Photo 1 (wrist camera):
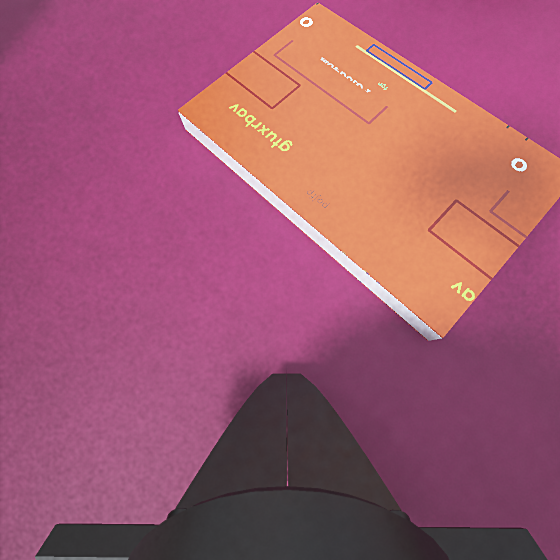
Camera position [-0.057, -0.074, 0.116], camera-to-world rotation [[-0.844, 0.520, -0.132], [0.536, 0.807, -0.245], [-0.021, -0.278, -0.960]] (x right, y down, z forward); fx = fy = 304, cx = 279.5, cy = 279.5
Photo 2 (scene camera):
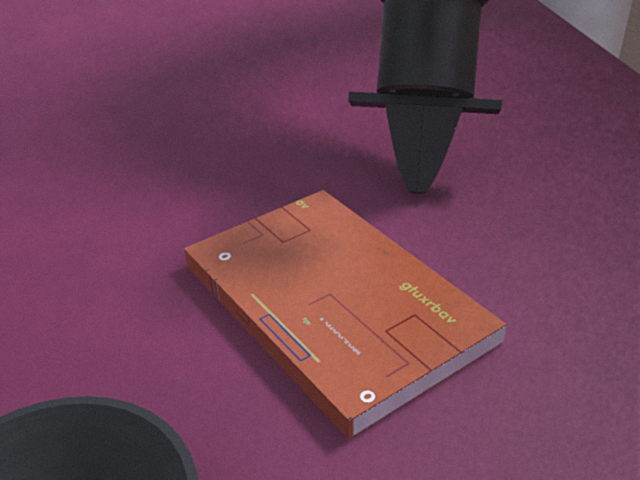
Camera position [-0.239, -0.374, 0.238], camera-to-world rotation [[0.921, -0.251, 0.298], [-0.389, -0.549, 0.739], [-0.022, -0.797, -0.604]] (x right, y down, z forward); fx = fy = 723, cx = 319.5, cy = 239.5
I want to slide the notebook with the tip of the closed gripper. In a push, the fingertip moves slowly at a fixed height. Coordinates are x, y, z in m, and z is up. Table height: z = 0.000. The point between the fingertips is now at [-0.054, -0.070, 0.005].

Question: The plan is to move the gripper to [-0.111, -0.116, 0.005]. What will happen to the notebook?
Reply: It slides along with almost no turn.

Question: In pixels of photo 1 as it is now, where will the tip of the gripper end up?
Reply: [341, 202]

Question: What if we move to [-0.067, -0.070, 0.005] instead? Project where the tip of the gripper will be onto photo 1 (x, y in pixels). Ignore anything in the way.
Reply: [316, 362]

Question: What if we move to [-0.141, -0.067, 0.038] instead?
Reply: [556, 219]

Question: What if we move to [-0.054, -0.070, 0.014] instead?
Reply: [286, 383]
